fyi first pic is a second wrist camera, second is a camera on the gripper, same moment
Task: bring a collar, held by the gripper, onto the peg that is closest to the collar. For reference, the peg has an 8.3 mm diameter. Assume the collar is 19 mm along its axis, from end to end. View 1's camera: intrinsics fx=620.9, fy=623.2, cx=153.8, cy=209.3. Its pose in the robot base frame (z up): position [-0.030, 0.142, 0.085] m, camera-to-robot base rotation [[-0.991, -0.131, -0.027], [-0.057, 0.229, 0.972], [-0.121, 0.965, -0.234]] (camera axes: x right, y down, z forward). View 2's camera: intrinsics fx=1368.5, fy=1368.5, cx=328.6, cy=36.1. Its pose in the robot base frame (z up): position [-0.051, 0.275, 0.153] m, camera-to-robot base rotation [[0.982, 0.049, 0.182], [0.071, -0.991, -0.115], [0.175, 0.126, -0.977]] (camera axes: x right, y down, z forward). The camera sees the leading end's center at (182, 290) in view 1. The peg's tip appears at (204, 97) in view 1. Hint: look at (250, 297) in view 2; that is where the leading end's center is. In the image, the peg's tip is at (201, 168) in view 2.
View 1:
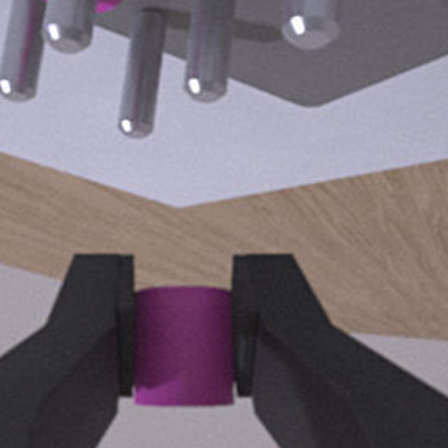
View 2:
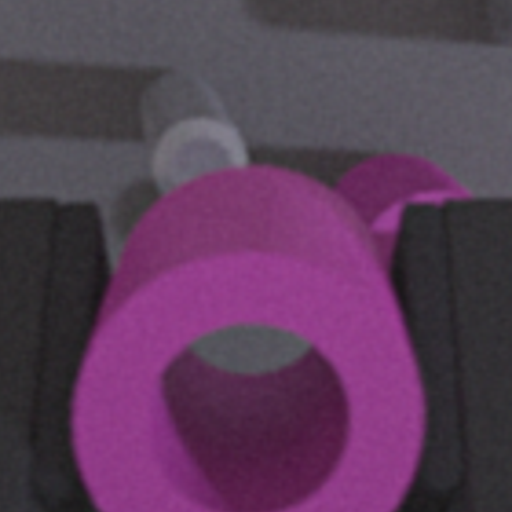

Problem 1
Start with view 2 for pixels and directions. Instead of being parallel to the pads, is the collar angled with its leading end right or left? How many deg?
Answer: 0°
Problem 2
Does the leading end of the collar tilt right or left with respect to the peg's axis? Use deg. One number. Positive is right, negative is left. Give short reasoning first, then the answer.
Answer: Leading end at (250, 297)
10 mm back along its center line: (250, 356)
If it were straight, that would be at (272, 355)
The difference has a component of 22.3 px left
At about 18.43 px/mm, that's 22.3 / 18.43 = 1.2 mm
Its tail end leans asin(1.2 / 10) = 7° that way, so its leading end points right
Final answer: 7
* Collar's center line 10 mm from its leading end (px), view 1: (183, 350)
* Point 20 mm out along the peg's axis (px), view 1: (192, 200)
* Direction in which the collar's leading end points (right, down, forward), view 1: [0.00, -0.97, 0.24]
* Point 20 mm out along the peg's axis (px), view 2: (224, 228)
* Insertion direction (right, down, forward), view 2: [-0.17, -0.13, 0.98]
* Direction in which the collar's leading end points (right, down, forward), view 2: [-0.05, -0.13, 0.99]
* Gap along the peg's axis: 36.2 mm
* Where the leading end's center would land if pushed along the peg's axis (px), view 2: (201, 167)
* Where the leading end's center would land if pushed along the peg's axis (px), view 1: (204, 97)
